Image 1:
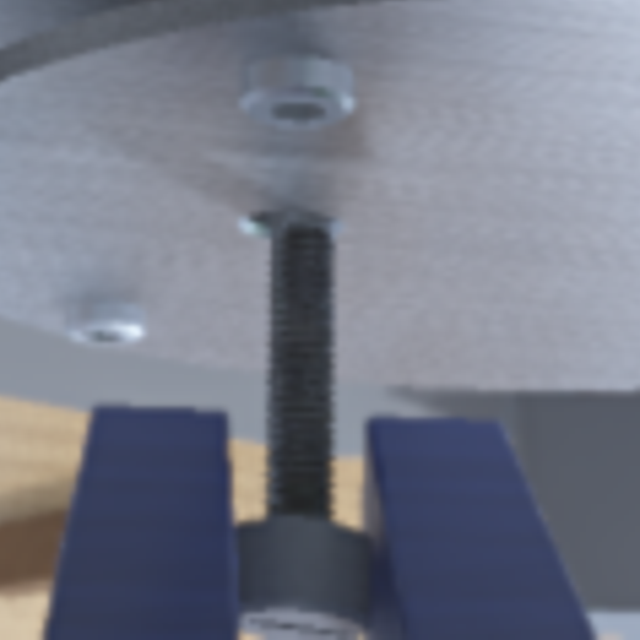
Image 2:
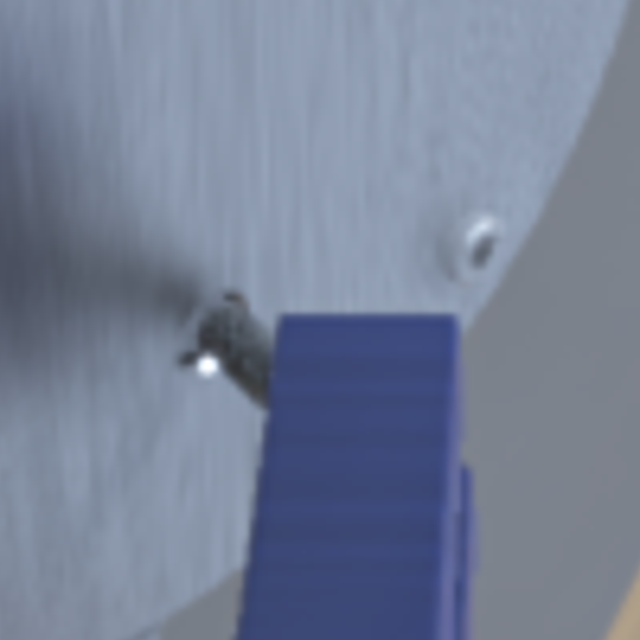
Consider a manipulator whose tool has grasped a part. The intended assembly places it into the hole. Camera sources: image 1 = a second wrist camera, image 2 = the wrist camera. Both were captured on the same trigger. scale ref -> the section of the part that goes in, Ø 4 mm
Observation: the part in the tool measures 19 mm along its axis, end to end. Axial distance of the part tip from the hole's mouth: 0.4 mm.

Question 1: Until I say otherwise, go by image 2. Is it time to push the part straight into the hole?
Not yet. Tilt the part's tail end 7° up in the image, pivoting on its leading end. Move the part 0.7 mm down in the image. Then push it straight in.
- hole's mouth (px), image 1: [290, 225]
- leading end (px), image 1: [303, 235]
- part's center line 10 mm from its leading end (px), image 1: [300, 424]
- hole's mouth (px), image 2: [212, 332]
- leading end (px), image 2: [219, 324]
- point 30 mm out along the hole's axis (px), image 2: [559, 595]
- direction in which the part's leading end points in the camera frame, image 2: [-0.66, -0.65, 0.38]
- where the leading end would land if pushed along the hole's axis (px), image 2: [215, 321]
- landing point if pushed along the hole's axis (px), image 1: [302, 228]
